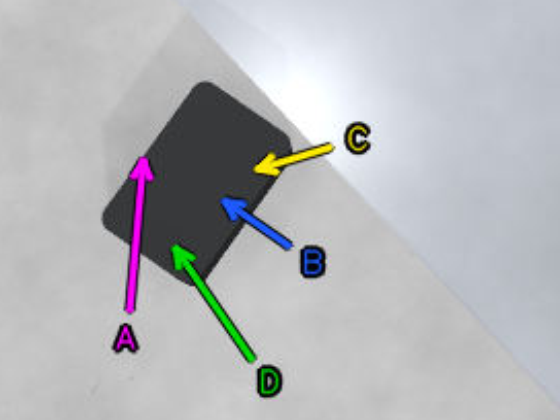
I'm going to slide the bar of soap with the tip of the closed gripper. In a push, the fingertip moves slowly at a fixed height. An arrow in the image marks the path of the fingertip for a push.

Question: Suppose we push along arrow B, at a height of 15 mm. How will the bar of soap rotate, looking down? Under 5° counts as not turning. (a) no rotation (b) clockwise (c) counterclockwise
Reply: a
